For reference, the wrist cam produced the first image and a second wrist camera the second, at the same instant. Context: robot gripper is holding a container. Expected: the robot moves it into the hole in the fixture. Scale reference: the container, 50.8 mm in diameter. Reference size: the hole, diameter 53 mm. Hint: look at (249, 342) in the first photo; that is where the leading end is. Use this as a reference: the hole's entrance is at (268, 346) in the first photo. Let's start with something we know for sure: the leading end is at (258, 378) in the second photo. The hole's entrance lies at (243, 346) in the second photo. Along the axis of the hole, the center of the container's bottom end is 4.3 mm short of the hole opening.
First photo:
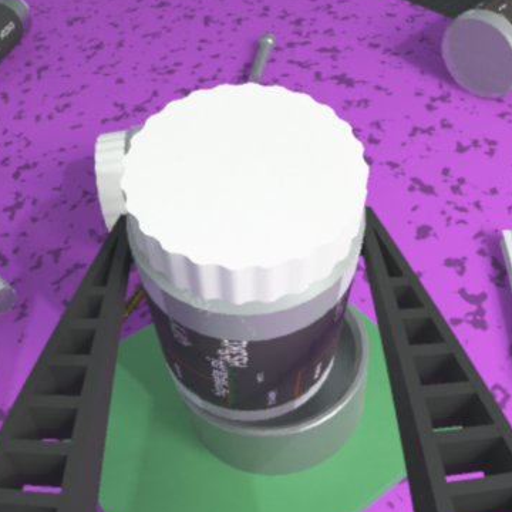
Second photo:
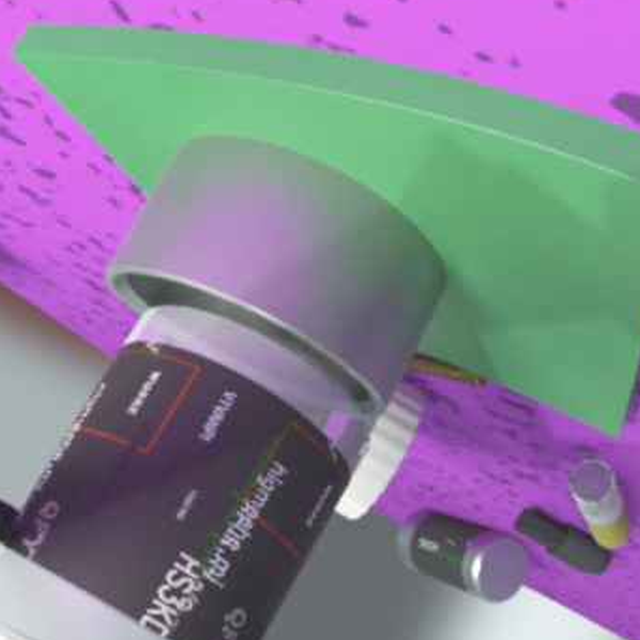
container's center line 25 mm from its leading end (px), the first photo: (248, 300)
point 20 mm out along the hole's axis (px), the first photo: (262, 306)
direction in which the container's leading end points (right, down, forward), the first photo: [0.03, 0.62, 0.79]
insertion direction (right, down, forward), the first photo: [0.12, 0.73, 0.68]
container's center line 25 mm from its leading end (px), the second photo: (194, 485)
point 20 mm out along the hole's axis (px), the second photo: (196, 436)
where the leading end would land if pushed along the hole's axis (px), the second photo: (267, 359)
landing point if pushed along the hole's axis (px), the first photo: (250, 350)

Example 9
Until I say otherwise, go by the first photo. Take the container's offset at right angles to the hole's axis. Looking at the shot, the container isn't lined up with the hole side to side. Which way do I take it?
Right

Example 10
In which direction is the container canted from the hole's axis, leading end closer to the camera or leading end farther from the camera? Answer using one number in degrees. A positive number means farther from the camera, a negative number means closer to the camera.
10

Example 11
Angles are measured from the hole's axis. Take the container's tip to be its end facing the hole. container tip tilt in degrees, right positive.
-4
